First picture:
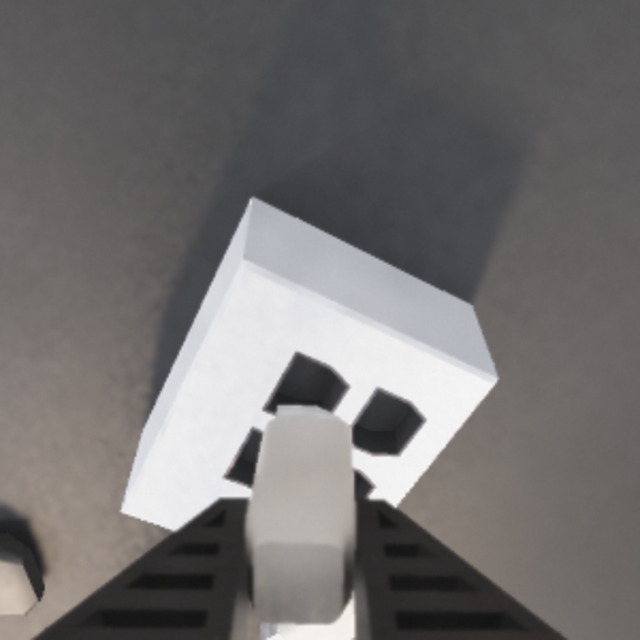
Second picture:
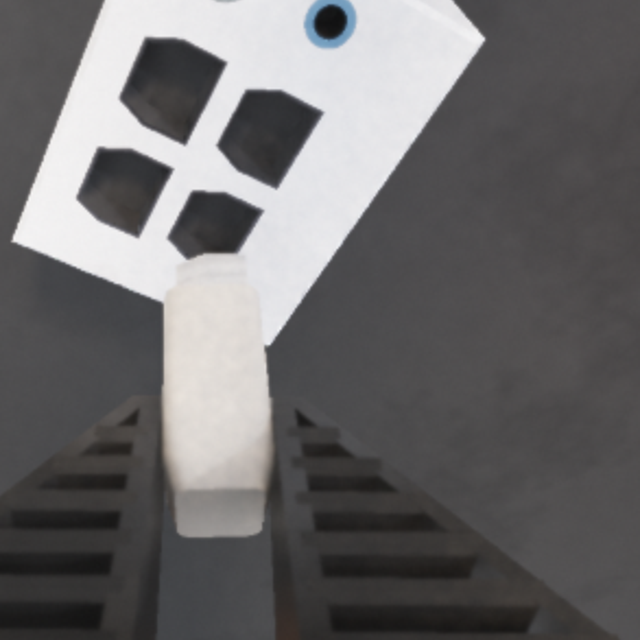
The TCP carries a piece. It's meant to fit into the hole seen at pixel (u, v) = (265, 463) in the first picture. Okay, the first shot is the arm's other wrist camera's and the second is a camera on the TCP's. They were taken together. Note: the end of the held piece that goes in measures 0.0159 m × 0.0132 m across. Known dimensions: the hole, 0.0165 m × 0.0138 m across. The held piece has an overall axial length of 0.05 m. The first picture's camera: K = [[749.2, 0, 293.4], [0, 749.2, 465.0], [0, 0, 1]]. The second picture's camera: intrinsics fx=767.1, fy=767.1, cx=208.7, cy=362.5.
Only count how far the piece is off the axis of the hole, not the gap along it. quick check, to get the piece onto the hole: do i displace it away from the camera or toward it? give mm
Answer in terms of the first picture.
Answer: away from the camera, 22.6 mm
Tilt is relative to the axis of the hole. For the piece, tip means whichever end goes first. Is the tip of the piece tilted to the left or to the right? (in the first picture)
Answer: The tip is tilted to the right.
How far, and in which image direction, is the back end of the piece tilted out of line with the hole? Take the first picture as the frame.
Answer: 3° to the left
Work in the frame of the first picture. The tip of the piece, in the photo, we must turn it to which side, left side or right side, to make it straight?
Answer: left
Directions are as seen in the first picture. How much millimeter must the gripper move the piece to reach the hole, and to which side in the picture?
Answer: 9.9 mm to the left
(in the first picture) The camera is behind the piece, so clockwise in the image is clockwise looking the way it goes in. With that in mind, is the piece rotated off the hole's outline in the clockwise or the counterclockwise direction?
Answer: It's rotated off in the counterclockwise direction.
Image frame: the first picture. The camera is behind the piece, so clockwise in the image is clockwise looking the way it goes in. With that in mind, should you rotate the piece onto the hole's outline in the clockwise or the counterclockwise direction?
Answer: Rotate it in the clockwise direction.
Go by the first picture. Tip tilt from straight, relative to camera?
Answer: 11° away from the camera.
